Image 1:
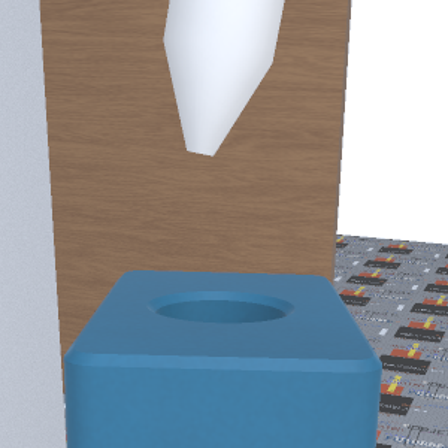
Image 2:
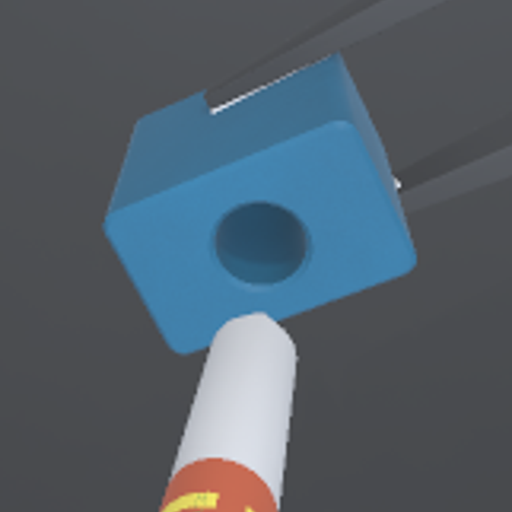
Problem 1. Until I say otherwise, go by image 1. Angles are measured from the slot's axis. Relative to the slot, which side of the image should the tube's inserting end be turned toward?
Right
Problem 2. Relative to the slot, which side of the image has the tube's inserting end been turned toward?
Left
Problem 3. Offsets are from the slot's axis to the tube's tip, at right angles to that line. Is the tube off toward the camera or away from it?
away
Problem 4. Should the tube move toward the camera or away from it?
toward
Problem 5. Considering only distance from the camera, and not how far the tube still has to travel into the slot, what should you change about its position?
Move it closer to the camera
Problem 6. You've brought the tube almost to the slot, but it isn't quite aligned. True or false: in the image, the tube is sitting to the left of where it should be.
True
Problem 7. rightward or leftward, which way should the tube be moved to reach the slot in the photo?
rightward
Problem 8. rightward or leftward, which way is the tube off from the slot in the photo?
leftward
